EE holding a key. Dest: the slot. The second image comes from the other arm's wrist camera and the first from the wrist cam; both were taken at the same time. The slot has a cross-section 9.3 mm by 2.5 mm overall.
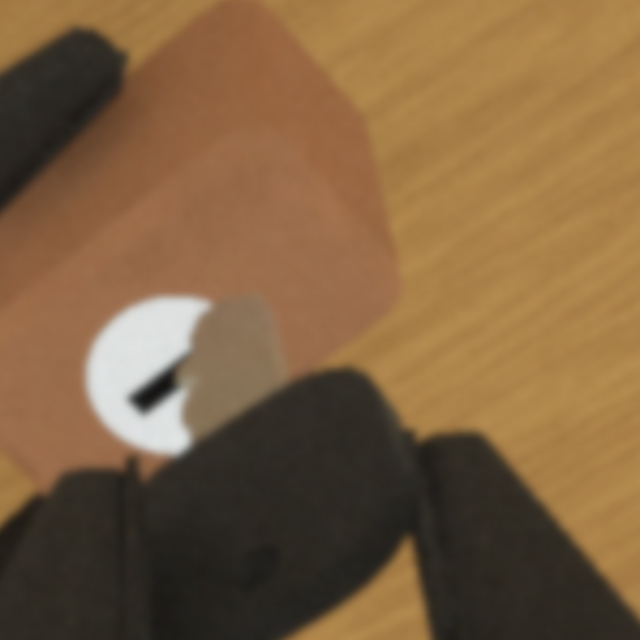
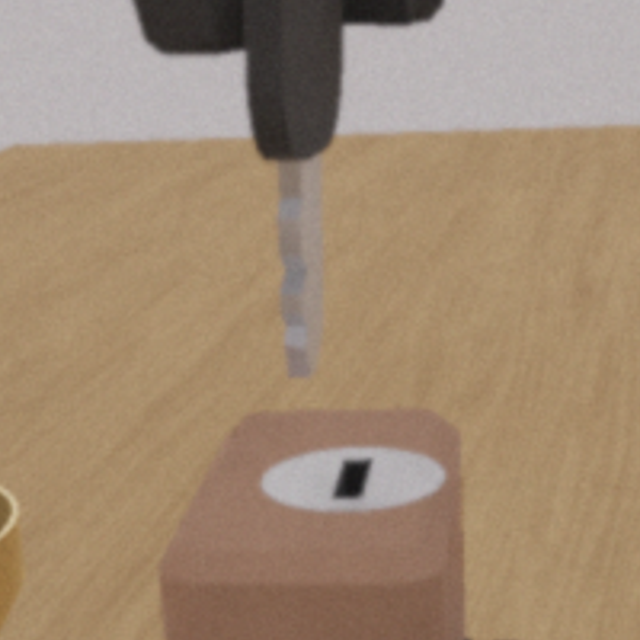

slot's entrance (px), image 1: [175, 376]
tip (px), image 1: [217, 314]
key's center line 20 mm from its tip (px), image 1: [240, 447]
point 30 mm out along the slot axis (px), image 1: [179, 585]
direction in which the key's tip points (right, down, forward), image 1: [-0.07, -0.40, 0.91]
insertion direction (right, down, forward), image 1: [-0.02, -0.40, 0.92]
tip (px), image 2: [302, 374]
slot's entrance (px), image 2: [352, 478]
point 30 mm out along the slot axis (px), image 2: [333, 99]
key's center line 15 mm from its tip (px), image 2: [299, 195]
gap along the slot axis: 6.3 mm
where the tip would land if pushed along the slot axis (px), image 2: [306, 445]
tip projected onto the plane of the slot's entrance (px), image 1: [215, 278]
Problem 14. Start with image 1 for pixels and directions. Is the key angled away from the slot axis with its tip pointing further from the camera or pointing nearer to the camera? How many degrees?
0°
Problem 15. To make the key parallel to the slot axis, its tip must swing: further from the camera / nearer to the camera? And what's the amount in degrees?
0°
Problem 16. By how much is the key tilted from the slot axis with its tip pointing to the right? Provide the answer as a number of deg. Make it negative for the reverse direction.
-3
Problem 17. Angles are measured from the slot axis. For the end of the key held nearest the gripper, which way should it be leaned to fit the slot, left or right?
left
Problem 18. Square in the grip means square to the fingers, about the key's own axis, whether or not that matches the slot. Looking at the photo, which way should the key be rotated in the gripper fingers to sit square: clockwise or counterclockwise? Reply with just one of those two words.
clockwise
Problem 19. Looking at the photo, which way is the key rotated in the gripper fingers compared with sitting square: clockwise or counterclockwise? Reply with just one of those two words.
counterclockwise
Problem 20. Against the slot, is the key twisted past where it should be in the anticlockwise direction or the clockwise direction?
clockwise
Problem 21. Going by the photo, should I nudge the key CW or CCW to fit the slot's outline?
Nudge it 5° CCW.
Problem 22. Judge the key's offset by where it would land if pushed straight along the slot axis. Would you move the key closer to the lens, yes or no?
No
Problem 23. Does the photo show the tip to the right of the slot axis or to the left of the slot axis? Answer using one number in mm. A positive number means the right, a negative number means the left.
3.6
